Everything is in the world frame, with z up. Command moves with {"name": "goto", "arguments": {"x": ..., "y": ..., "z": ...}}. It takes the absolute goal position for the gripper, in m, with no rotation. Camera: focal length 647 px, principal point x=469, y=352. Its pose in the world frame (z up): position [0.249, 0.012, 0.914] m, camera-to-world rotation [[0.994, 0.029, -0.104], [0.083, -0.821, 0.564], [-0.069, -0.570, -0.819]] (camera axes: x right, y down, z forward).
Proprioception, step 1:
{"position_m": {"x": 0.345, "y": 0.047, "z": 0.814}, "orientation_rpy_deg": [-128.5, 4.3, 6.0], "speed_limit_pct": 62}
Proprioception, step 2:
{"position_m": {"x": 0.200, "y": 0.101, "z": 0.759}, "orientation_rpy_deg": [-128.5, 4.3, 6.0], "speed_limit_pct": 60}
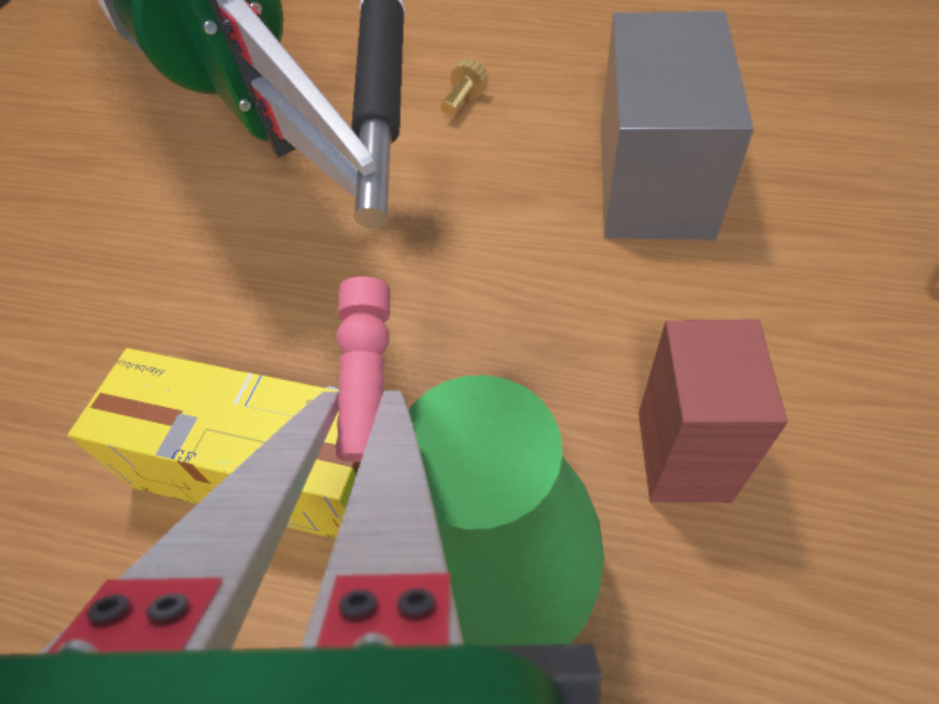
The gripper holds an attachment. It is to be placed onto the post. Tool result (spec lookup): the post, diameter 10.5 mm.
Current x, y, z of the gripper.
{"x": 0.200, "y": 0.101, "z": 0.759}
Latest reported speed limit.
60%
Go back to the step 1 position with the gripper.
{"name": "goto", "arguments": {"x": 0.345, "y": 0.047, "z": 0.814}}
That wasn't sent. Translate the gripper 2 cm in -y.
{"name": "goto", "arguments": {"x": 0.200, "y": 0.081, "z": 0.759}}
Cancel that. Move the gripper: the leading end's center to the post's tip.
{"name": "goto", "arguments": {"x": 0.198, "y": 0.127, "z": 0.763}}
